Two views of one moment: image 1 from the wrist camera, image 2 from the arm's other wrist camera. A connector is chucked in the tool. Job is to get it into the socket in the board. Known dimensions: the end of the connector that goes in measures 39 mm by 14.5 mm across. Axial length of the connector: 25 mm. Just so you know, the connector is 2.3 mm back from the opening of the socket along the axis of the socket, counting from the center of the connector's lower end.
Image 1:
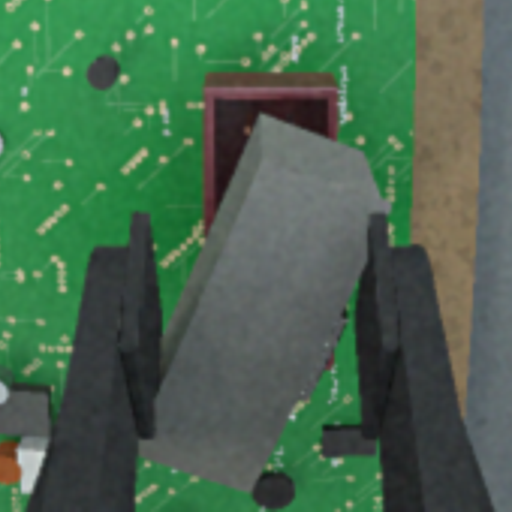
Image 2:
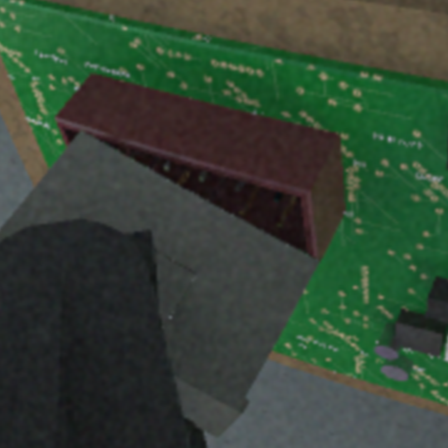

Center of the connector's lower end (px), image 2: (189, 217)
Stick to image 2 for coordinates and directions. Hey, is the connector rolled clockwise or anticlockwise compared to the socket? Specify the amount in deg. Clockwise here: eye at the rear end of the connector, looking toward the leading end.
22 deg clockwise
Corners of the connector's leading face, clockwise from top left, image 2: (82, 128), (320, 259), (292, 297), (76, 176)
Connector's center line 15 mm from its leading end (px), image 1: (255, 304)
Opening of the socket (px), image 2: (181, 193)
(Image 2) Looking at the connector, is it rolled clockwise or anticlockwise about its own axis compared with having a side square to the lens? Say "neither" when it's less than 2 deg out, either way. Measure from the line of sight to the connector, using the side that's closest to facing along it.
Anticlockwise
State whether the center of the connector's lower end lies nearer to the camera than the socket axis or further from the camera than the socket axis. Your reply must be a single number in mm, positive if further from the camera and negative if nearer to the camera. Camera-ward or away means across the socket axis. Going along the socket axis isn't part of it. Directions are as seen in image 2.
0.7
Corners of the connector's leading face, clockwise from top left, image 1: (260, 112), (362, 150), (250, 390), (153, 356)
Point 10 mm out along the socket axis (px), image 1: (271, 264)
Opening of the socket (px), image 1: (270, 237)
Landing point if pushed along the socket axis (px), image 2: (197, 206)
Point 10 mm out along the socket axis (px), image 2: (147, 244)
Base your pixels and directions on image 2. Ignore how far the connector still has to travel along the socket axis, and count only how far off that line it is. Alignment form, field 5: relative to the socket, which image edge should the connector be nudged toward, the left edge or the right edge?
Left edge
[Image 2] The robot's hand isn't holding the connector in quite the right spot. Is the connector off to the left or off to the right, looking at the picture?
It's off to the right.
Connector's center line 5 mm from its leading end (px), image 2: (173, 242)
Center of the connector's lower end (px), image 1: (255, 259)
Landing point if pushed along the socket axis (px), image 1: (255, 253)
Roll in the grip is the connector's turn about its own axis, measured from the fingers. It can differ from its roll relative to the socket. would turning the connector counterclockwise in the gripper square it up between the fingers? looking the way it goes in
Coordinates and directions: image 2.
yes
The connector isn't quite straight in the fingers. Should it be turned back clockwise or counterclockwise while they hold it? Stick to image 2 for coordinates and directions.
It should be turned back counterclockwise, 22 degrees.
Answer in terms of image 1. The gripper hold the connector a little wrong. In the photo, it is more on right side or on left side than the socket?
Left side
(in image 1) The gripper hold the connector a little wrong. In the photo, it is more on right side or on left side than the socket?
Left side
